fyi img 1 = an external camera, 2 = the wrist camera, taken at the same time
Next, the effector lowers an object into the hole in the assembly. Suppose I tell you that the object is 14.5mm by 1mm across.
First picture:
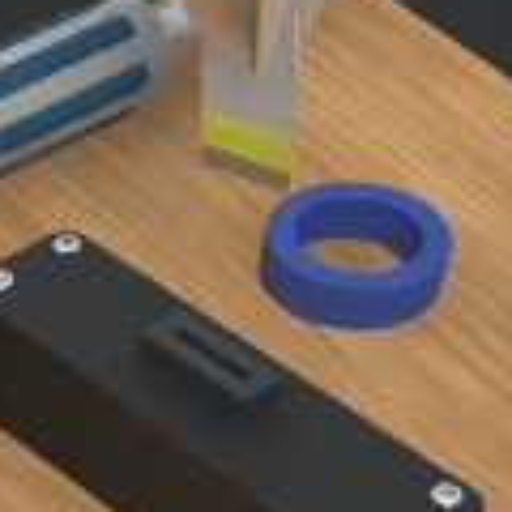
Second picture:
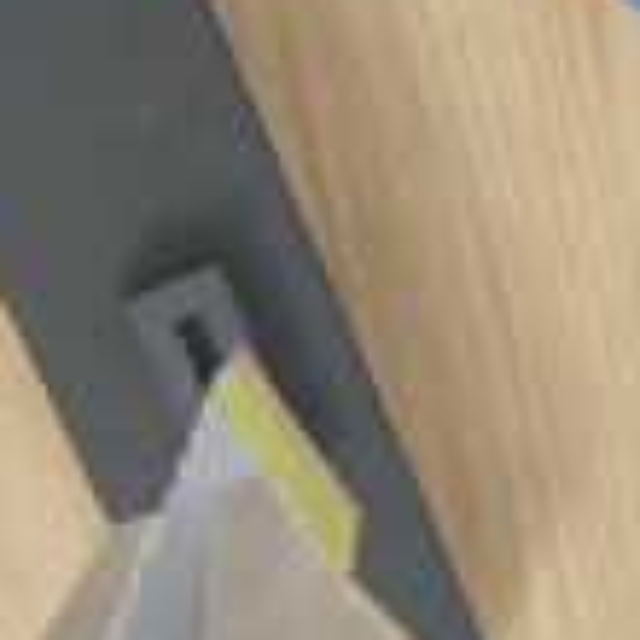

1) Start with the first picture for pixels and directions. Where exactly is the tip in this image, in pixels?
(245, 176)
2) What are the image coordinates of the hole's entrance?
(211, 352)
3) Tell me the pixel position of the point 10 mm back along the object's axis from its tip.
(246, 123)
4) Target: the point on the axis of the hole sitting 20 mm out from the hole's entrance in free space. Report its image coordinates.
(232, 245)
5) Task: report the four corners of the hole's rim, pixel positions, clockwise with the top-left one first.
(171, 331), (180, 326), (252, 374), (243, 379)
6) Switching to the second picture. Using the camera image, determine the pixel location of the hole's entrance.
(225, 403)
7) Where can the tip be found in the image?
(294, 432)
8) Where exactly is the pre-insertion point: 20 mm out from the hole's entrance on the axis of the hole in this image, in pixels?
(237, 484)
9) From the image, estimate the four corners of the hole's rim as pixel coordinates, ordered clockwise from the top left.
(177, 325), (199, 315), (273, 480), (251, 488)
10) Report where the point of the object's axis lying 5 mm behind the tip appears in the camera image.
(286, 461)
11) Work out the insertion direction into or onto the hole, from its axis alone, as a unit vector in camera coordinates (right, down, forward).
[-0.05, -0.17, 0.98]
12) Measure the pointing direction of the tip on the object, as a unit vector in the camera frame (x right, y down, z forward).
[0.13, -0.24, 0.96]
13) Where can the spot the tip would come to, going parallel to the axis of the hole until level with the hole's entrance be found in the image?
(267, 330)
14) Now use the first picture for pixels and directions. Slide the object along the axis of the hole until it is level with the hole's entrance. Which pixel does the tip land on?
(217, 324)
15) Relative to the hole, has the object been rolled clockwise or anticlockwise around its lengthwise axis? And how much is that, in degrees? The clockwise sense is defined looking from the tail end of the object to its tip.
11 degrees anticlockwise
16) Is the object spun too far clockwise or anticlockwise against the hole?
anticlockwise
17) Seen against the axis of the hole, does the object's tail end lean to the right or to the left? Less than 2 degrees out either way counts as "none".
left
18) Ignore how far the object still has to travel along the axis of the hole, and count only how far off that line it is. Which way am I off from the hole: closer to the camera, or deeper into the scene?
Deeper into the scene.
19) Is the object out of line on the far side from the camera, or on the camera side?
On the far side from the camera, 7.1 mm.
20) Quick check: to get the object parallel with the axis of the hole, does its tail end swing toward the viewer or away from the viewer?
away
